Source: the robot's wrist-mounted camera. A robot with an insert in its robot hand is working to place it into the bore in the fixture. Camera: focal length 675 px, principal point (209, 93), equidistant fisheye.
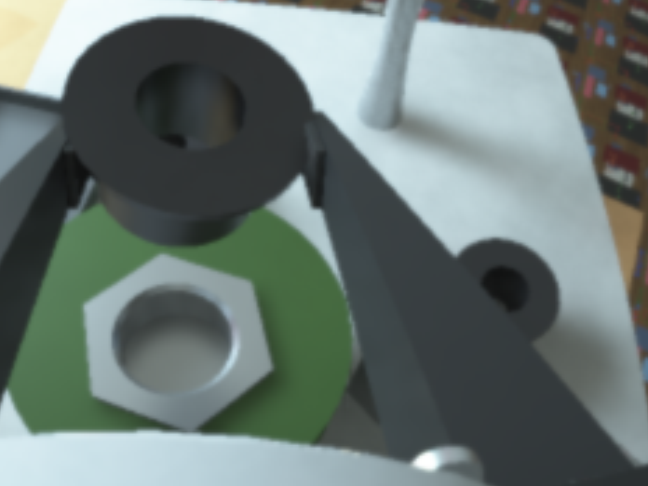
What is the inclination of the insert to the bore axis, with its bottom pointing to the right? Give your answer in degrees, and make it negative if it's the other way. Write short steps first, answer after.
Bottom at (177, 173)
20 mm back along its center line: (188, 119)
If it were straight, that would be at (173, 112)
The difference has a component of 13.6 px to the right
At about 4.88 px/mm, that's 13.6 / 4.88 = 2.8 mm
Its rear end leans asin(2.8 / 20) = 8° that way, so its bottom points to the left
So: -8
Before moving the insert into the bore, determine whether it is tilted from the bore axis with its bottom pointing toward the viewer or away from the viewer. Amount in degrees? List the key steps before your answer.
If it were straight, the insert would be seen about 39° from end-on
It's seen about 34° from end-on
Its rear end leans 39 - 34 = 5° toward the viewer, so its bottom points away from the viewer
So: Away, 5 deg
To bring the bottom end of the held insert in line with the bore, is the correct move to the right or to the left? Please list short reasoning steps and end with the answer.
Bottom at (177, 173), bore at (175, 337)
Gap along the axis ≈ 90.0 mm
Pushed straight in, it lands at (187, 341)
Its miss has a component of 12.3 px to the right
Scale that way ≈ 2.99 px/mm
Offset = 12.3 / 2.99 = 4.1 mm
So: Left
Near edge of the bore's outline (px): (179, 390)
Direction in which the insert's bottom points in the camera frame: [-0.15, 0.65, 0.75]
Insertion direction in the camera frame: [0.00, 0.72, 0.70]
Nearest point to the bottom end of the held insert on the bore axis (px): (158, 168)
